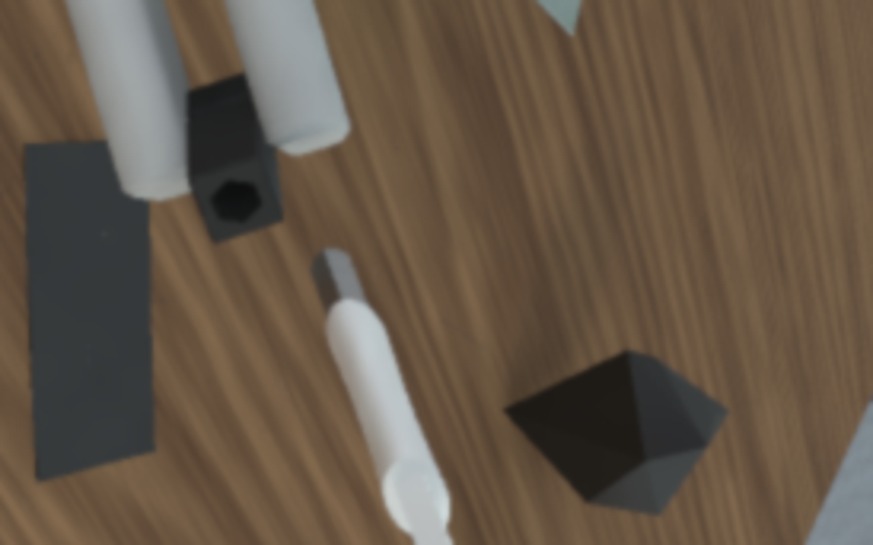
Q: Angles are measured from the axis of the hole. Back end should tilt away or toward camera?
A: toward
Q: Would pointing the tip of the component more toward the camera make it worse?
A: Yes
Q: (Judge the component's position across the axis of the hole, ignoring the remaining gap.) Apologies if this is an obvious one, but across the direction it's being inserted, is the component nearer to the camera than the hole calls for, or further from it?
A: further
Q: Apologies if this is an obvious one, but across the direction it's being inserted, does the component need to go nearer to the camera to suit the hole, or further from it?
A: nearer
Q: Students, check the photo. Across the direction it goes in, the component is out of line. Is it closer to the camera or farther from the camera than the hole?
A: Farther
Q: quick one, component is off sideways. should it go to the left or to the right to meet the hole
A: to the left
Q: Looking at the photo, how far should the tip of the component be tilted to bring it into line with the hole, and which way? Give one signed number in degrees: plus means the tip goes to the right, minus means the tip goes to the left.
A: 8°
